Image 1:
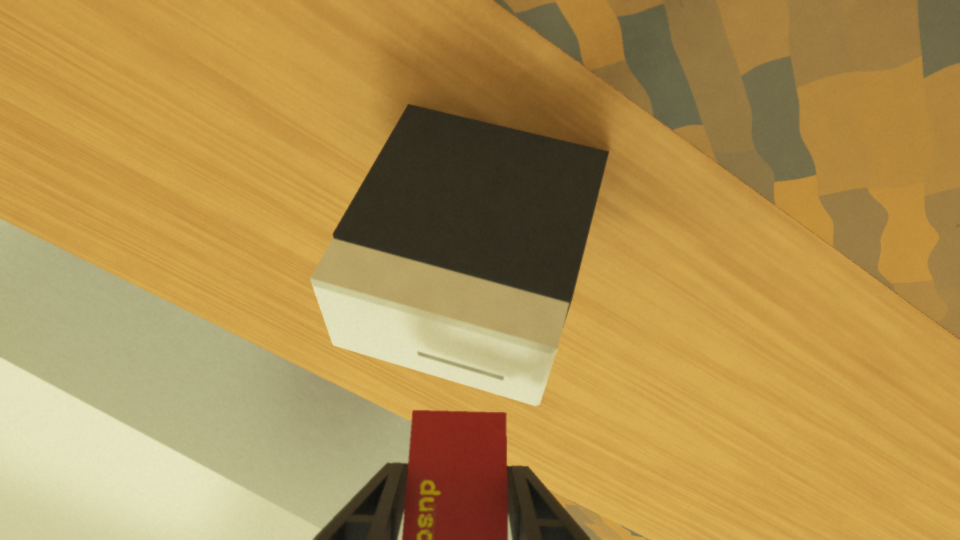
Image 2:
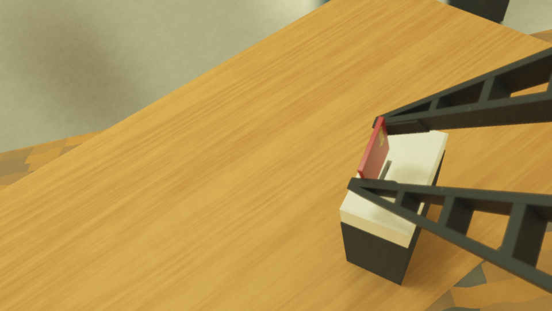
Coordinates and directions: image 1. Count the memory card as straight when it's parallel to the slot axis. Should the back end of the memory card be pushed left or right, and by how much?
Left, 16°

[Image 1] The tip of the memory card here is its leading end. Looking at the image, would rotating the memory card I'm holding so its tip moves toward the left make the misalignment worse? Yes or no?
Yes

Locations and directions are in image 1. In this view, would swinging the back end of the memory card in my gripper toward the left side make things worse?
No

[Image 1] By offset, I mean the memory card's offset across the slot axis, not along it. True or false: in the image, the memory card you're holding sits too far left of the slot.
False

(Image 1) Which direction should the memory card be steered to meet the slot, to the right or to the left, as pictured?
It should be steered to the left.

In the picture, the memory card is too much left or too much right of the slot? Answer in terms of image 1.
Too much right
